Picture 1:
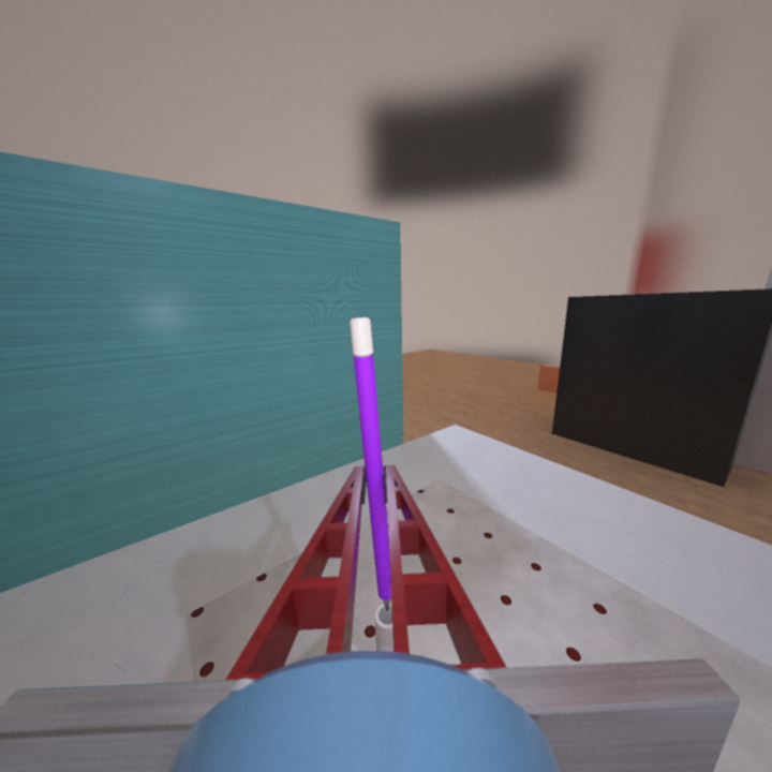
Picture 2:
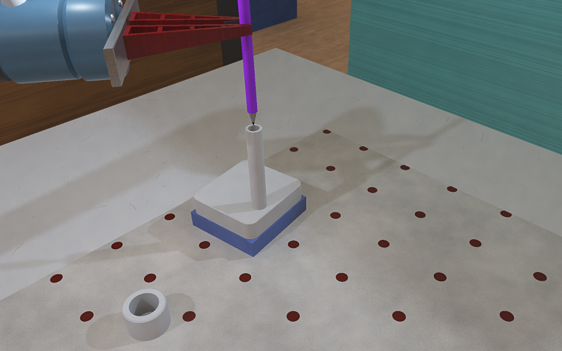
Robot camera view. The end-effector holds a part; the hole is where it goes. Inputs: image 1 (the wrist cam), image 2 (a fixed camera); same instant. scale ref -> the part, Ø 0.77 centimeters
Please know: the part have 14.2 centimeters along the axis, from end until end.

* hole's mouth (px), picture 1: (387, 614)
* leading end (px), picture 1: (387, 610)
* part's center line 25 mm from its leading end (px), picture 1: (383, 570)
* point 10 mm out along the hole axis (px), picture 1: (387, 599)
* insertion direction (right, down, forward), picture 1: [0.03, 0.97, 0.25]
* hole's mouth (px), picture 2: (253, 128)
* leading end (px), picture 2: (253, 124)
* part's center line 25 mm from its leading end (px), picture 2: (251, 94)
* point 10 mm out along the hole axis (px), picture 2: (252, 116)
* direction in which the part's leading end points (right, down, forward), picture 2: [0.04, 0.85, 0.53]
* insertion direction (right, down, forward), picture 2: [0.03, 0.82, 0.57]
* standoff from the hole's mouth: 2.9 mm
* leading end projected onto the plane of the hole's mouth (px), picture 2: (253, 128)
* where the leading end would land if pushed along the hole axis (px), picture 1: (387, 615)
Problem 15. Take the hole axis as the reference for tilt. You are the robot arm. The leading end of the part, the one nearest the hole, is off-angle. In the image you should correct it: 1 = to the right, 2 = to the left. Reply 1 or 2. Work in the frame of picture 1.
2
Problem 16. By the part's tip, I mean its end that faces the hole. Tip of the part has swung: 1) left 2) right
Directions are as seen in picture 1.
2
